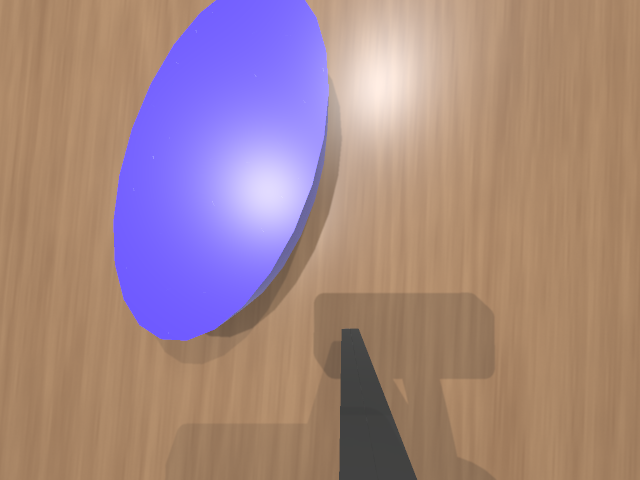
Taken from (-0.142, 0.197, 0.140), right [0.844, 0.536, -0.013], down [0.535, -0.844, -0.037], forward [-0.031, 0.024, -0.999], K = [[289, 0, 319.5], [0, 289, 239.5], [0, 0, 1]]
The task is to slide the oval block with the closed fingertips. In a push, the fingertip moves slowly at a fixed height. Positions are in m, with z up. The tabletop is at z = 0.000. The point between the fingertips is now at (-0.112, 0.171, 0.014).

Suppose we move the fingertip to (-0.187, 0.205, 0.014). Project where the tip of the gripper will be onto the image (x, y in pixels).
(246, 180)

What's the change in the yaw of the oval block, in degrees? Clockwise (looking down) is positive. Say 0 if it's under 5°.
0

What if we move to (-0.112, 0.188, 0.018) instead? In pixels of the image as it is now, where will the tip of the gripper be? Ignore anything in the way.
(372, 305)
